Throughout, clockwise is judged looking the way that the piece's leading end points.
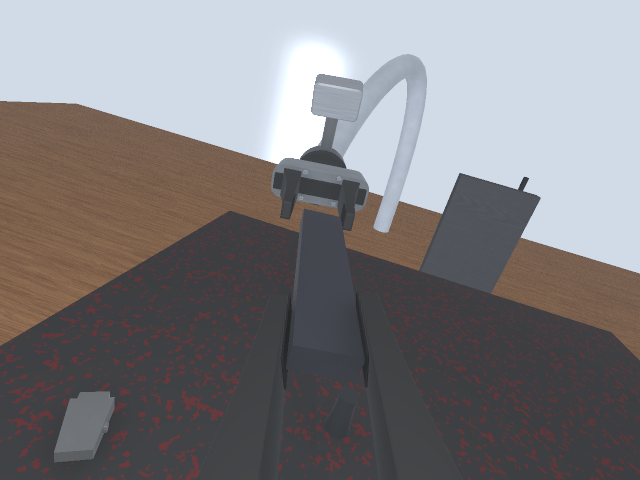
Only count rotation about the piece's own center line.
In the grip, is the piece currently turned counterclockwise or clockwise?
clockwise
